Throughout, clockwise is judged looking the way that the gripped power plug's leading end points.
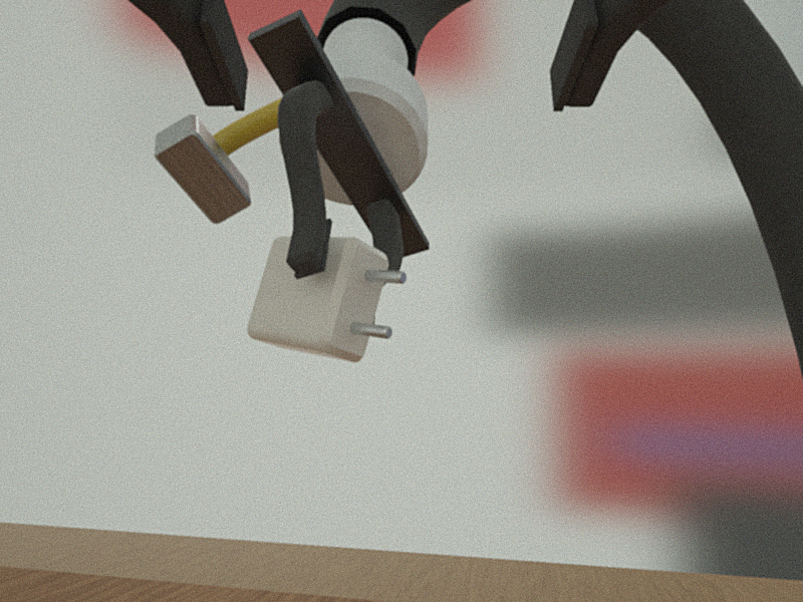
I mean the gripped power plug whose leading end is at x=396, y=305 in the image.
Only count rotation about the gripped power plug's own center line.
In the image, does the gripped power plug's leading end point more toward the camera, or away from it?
toward
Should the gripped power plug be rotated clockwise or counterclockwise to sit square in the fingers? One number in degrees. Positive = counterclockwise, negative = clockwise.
22
